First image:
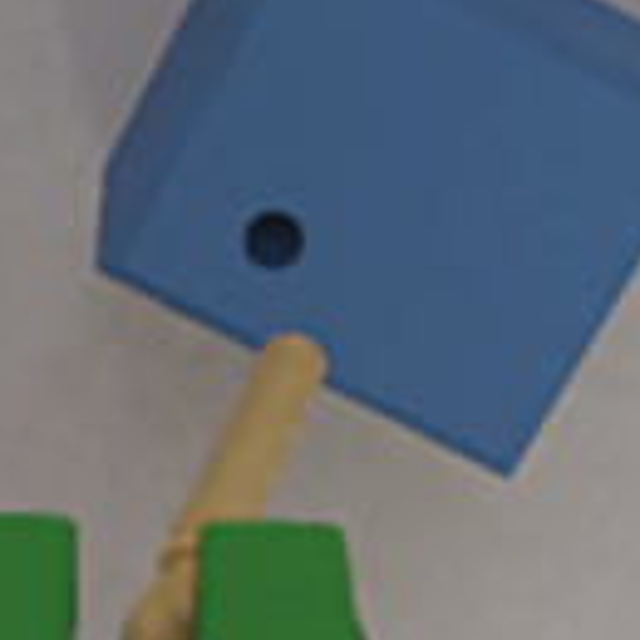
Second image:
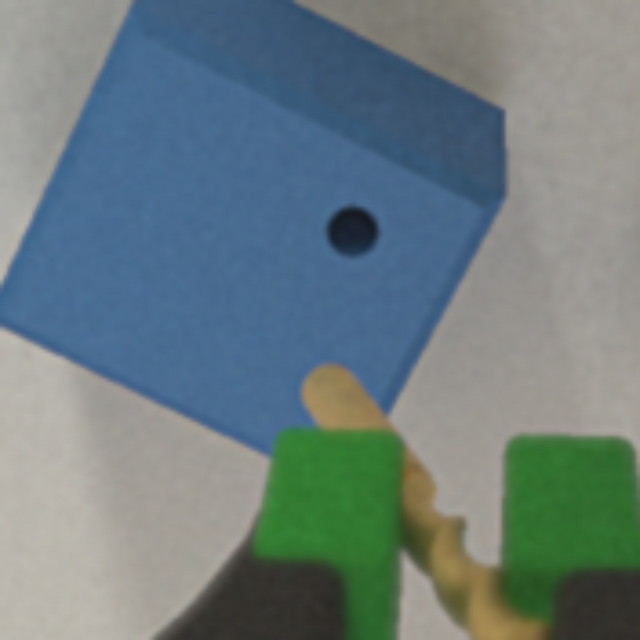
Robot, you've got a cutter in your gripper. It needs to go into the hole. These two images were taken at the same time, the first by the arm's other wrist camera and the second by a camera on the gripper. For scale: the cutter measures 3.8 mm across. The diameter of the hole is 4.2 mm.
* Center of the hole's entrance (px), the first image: x=273, y=240
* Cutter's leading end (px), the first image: x=293, y=362
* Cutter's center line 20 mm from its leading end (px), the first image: x=220, y=513
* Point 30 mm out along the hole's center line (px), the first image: x=288, y=377
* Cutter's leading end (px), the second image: x=329, y=390
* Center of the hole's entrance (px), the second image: x=352, y=231
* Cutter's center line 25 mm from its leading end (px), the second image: x=399, y=486
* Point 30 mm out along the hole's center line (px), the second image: x=332, y=354
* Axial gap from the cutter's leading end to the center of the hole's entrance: 0.032 m
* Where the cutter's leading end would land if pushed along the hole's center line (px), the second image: x=351, y=253
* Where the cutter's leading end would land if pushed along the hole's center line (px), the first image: x=276, y=215
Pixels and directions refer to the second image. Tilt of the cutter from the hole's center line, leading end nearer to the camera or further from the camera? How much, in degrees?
8.1 degrees further
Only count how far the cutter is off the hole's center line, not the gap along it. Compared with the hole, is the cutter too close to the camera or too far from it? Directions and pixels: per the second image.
Too far
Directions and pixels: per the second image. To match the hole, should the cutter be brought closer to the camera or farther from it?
Closer
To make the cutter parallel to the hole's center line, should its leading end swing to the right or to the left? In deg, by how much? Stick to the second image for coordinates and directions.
11.4 degrees right
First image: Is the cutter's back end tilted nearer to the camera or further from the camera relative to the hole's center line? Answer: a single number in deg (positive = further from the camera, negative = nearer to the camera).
4.3
